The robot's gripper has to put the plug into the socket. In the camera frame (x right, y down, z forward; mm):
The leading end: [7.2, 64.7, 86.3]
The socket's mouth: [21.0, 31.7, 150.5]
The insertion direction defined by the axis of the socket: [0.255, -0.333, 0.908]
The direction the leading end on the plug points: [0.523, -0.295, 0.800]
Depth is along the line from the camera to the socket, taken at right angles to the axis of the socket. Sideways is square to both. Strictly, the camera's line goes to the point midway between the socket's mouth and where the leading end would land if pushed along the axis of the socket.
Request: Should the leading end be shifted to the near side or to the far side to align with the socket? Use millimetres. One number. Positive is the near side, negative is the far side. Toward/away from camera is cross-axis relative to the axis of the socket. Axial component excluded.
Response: 8.1
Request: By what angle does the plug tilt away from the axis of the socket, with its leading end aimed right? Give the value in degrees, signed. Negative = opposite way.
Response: 16.7
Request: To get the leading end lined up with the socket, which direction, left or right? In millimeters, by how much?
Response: 5.9 mm left
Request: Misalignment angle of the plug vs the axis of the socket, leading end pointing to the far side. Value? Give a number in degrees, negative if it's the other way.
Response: -2.2
